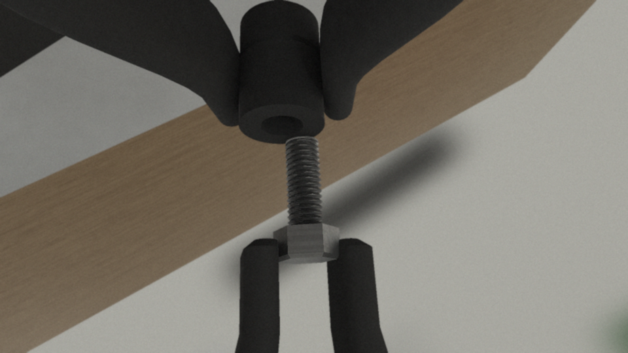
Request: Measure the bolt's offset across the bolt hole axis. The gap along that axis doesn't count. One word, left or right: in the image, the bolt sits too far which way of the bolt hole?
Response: right
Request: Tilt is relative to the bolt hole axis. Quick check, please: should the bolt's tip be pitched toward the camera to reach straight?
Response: No
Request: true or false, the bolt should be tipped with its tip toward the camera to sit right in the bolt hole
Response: false
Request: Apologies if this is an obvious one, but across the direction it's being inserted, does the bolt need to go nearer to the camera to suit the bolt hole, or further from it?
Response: nearer
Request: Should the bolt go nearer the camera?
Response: Yes
